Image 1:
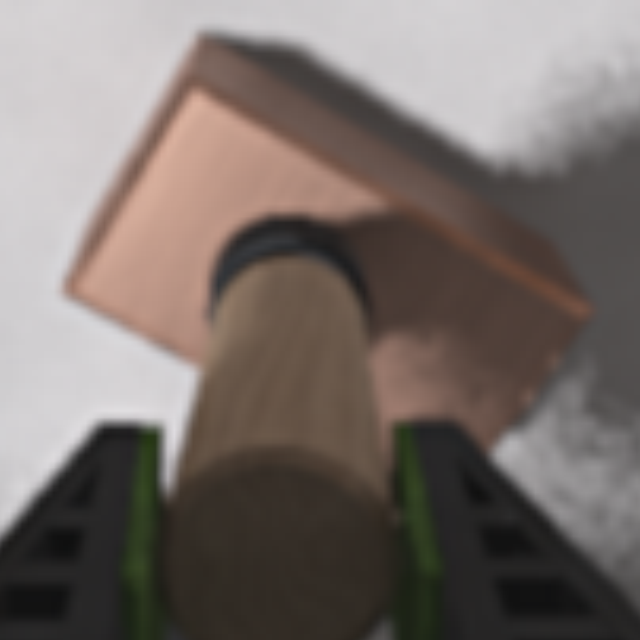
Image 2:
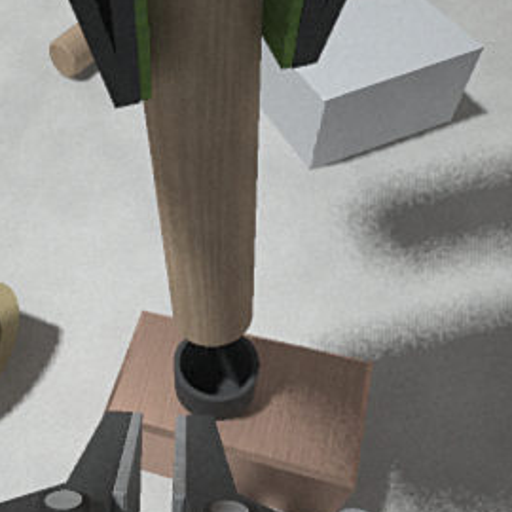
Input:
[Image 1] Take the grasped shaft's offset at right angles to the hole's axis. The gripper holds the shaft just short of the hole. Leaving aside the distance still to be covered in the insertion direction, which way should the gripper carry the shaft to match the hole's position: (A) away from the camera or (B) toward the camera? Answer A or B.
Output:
A
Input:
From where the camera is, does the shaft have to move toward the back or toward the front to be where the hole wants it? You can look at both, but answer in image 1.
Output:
back
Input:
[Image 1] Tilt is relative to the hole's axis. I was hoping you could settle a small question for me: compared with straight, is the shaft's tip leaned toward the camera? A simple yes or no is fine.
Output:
No
